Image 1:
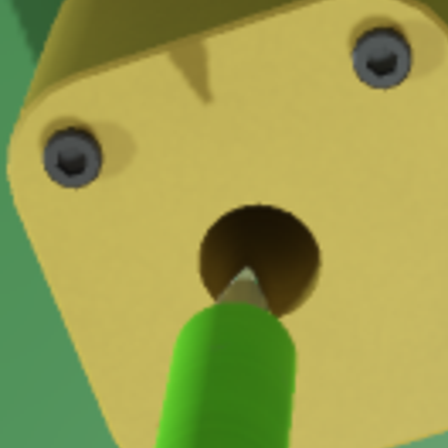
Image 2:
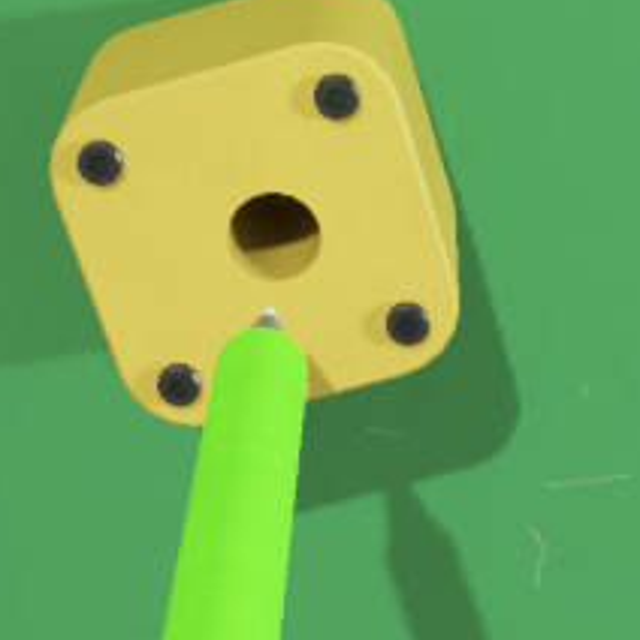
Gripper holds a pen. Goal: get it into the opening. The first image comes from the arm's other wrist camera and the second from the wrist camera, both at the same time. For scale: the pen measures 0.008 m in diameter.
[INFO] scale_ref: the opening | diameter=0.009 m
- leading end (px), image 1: [247, 274]
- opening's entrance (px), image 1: [259, 262]
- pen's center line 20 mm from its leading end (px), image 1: [230, 395]
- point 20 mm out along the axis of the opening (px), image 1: [244, 376]
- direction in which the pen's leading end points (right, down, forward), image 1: [-0.01, -0.46, 0.89]
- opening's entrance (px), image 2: [274, 237]
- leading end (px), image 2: [270, 311]
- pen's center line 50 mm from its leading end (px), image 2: [234, 549]
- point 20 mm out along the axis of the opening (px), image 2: [262, 311]
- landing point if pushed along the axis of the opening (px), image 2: [276, 271]
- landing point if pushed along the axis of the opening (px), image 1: [255, 217]
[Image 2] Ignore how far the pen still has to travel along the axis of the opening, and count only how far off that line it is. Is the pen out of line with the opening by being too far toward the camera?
No
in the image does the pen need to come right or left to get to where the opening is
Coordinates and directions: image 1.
right
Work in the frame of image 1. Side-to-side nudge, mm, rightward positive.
1 mm
